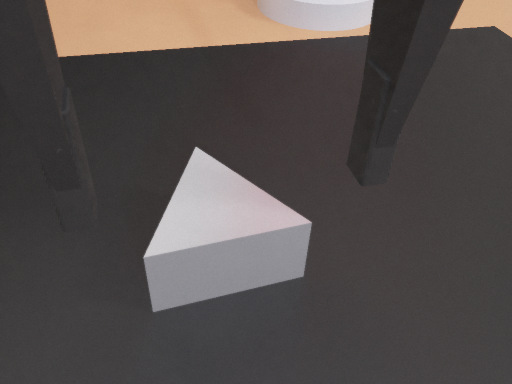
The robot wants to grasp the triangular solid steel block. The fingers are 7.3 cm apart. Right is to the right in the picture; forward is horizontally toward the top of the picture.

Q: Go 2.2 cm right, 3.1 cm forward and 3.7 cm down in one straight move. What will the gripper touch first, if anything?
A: The triangular solid steel block
